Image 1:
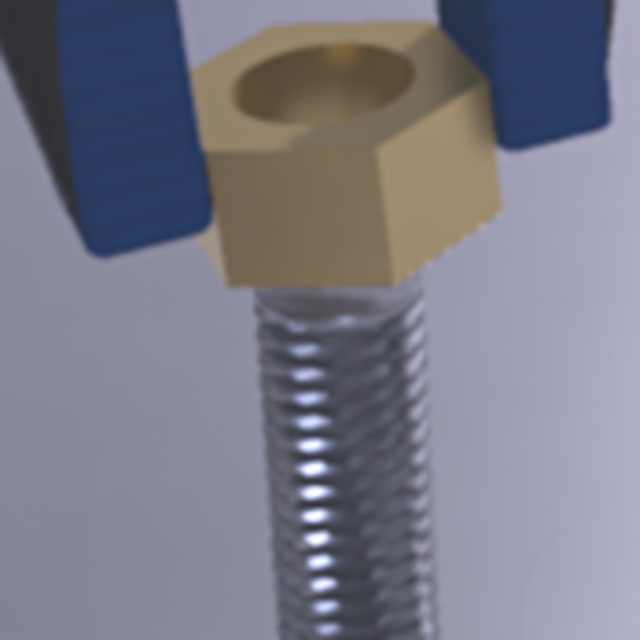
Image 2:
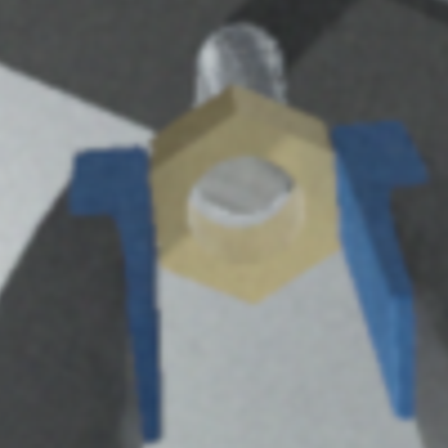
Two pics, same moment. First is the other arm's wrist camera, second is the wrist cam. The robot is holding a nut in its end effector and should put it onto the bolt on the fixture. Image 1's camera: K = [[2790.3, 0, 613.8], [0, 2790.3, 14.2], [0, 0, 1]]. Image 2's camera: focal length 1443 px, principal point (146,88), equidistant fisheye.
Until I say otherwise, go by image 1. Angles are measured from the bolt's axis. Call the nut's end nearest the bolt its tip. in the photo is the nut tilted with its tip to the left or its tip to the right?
right
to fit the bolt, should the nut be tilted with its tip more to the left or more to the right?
left
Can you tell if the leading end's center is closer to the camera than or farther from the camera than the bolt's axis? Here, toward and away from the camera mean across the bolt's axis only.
closer
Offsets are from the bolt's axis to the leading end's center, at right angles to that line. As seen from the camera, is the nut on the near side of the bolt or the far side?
near
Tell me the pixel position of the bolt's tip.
(337,278)
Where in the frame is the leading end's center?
(341,218)
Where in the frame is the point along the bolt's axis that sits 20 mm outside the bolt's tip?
(320,12)
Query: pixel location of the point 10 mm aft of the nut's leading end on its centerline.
(323,85)
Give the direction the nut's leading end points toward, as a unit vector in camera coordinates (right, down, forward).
[0.08, 0.91, 0.41]
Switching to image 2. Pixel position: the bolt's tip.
(241,172)
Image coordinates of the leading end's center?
(239,176)
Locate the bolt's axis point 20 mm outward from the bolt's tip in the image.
(241,242)
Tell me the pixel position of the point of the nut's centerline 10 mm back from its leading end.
(246,211)
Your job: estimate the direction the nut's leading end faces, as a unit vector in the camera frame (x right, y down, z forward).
[-0.01, -0.31, 0.95]
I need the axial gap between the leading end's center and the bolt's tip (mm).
5.5
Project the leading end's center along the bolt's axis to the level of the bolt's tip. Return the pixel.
(239,158)
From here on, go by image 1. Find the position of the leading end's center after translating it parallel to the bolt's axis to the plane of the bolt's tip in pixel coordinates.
(345,289)
